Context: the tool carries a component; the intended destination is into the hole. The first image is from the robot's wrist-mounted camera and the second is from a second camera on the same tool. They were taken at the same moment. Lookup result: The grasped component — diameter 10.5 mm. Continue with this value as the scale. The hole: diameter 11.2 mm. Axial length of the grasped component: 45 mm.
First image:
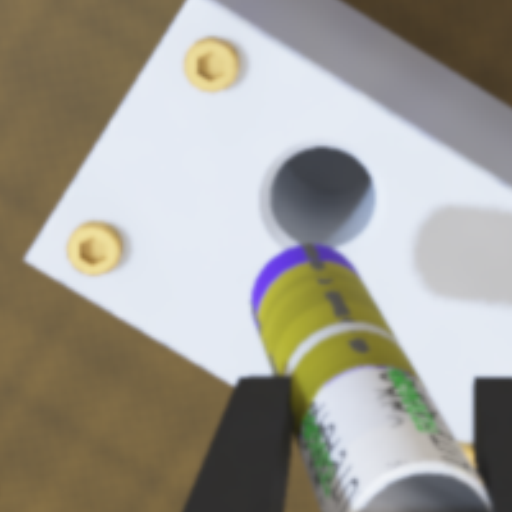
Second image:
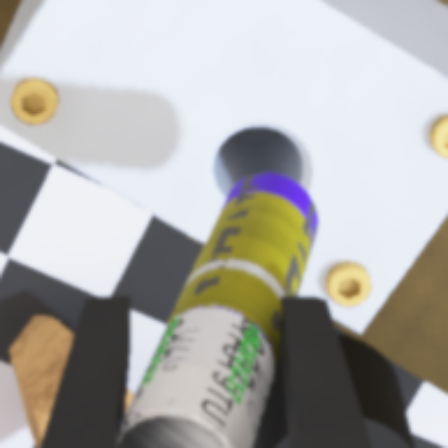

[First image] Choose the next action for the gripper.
Swing the component's back end 12° to the left, pivoting on its leading end. Shift the component 3 mm nearer to the camera. Then push it straight in.
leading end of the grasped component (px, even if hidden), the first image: [306, 297]
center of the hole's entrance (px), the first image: [322, 201]
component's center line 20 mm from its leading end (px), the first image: [348, 387]
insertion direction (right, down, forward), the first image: [-0.01, -0.14, 0.99]
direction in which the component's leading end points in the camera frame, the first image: [-0.22, -0.14, 0.96]
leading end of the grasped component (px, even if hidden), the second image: [271, 216]
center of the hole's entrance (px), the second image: [258, 172]
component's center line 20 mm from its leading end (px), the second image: [234, 311]
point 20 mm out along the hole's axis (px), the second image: [265, 251]
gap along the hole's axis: 19 mm
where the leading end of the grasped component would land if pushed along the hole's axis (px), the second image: [264, 146]
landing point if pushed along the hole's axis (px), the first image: [315, 232]
